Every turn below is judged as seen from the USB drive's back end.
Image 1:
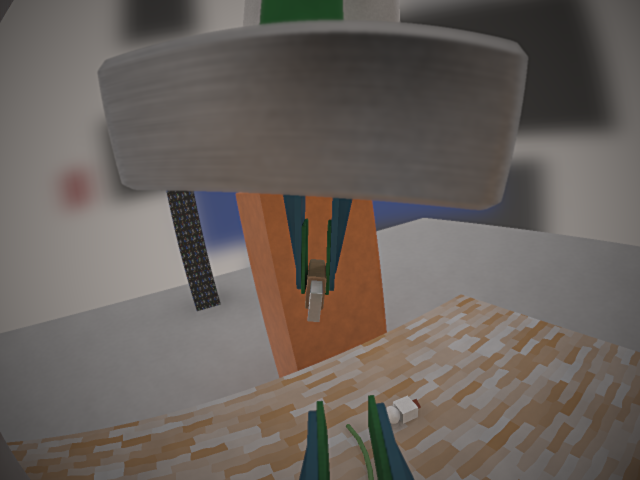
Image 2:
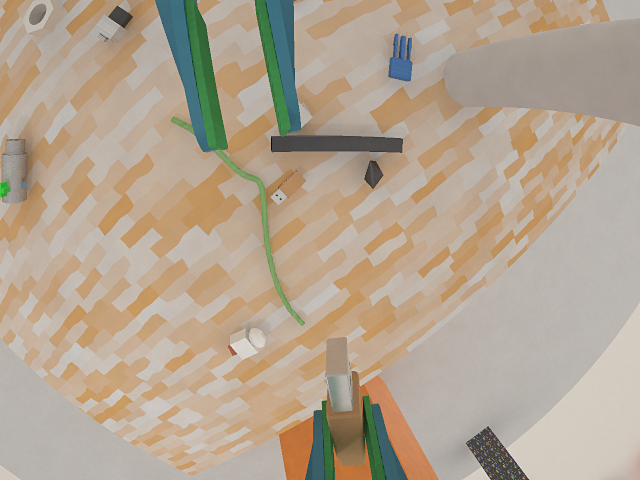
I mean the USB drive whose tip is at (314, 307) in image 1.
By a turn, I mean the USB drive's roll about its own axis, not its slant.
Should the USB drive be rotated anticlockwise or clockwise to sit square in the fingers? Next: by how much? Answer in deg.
4 degrees clockwise
